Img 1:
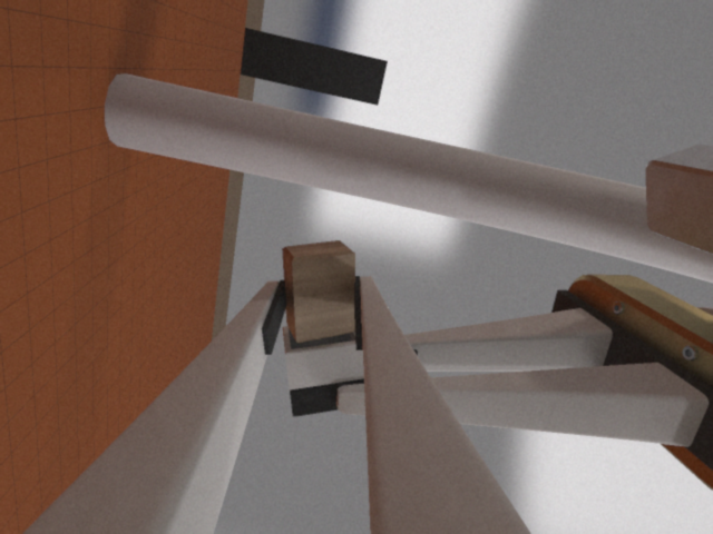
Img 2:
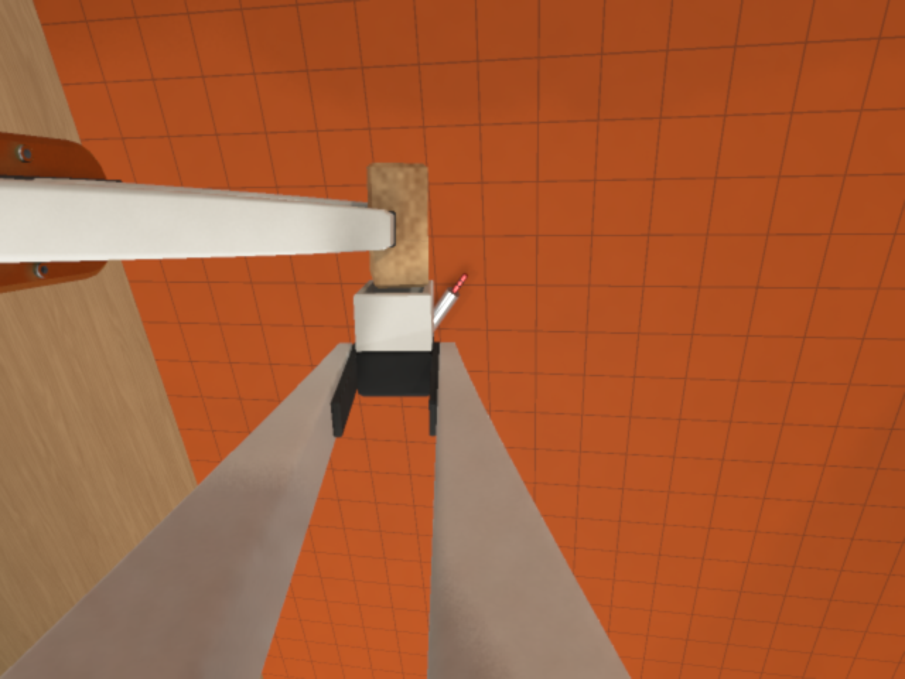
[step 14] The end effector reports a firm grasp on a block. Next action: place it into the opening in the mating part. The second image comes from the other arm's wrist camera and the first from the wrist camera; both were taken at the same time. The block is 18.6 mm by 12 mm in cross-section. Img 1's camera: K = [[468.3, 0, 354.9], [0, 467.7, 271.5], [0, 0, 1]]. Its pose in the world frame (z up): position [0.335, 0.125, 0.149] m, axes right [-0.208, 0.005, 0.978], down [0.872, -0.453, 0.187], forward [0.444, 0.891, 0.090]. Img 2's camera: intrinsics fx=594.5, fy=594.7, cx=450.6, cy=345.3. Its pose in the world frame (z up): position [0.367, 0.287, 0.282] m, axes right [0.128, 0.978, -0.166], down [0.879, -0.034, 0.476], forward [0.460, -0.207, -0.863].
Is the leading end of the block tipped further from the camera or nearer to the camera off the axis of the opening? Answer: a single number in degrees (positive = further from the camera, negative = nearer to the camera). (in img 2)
+2.7
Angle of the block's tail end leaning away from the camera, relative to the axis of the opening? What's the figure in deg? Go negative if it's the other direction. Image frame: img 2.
-2.7
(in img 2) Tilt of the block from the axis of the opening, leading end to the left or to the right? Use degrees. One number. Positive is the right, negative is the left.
-0.6
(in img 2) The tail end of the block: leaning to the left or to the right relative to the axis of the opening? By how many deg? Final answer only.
0.6 degrees right
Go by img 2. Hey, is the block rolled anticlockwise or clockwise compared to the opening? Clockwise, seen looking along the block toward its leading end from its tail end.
Anticlockwise
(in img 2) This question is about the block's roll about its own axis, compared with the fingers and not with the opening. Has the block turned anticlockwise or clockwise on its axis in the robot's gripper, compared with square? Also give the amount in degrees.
20.9 degrees anticlockwise
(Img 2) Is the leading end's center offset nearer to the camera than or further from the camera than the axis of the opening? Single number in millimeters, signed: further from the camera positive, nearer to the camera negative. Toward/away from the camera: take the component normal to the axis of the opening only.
0
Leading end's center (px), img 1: (320, 330)
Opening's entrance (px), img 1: (321, 334)
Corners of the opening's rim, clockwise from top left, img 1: (288, 328), (349, 319), (357, 340), (290, 349)
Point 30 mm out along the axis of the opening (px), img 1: (313, 242)
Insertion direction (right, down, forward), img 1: [0.04, 0.92, 0.38]
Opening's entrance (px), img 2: (396, 286)
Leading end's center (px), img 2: (397, 281)
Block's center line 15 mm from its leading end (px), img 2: (396, 216)
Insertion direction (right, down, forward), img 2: [0.01, 0.97, 0.24]
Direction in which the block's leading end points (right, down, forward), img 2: [-0.01, 0.96, 0.29]
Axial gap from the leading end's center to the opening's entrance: 1 mm
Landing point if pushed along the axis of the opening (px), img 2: (397, 286)
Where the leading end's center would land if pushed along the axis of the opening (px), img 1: (321, 333)
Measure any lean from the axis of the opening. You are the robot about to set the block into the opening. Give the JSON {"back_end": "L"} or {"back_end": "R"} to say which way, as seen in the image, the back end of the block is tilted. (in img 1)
{"back_end": "R"}
